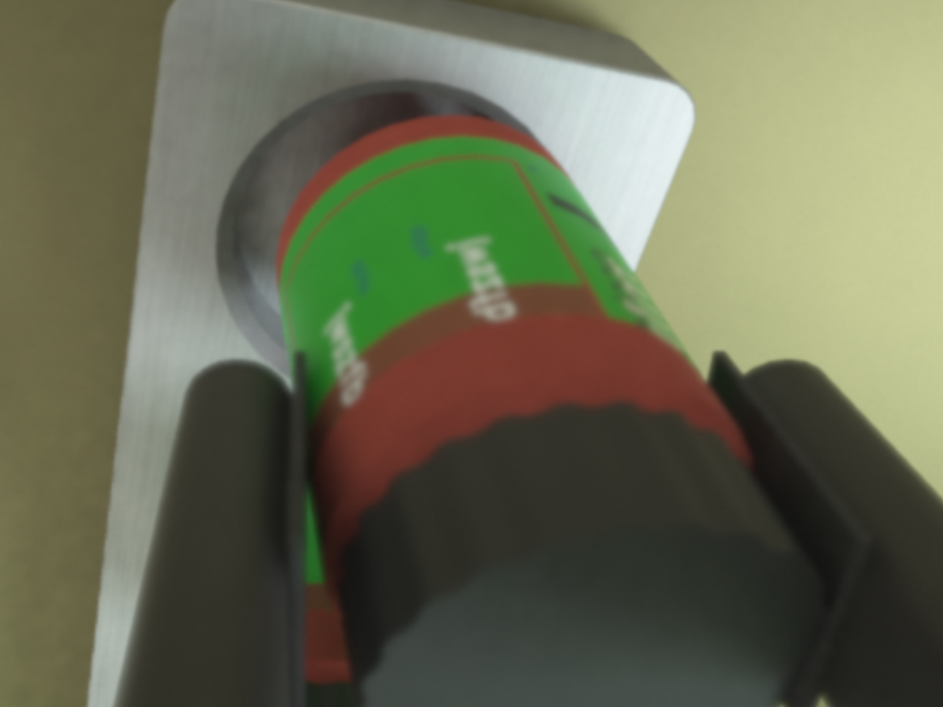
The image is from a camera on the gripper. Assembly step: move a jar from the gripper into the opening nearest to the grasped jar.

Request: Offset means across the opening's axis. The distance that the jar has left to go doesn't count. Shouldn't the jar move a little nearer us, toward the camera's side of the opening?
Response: No
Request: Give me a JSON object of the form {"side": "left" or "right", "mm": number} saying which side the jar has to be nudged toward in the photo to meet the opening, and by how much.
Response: {"side": "left", "mm": 4.0}
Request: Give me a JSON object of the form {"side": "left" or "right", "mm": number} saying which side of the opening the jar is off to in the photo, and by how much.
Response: {"side": "right", "mm": 4.0}
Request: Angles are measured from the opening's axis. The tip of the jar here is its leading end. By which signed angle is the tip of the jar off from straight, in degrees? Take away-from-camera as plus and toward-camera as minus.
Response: -8.2°
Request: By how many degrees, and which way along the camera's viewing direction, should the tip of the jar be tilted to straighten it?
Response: 8.2° away from the camera
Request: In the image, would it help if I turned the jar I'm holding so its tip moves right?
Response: Yes
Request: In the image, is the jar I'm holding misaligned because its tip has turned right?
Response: No
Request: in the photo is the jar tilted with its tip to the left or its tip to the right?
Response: left
